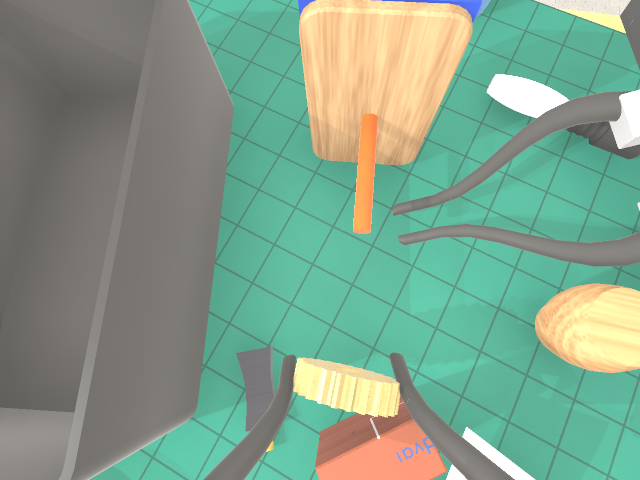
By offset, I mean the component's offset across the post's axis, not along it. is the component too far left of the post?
yes
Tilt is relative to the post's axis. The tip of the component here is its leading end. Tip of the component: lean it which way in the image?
Left
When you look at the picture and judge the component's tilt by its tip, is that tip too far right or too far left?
The tip is too far right.
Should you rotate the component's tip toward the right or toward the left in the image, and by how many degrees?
Toward the left, 7°
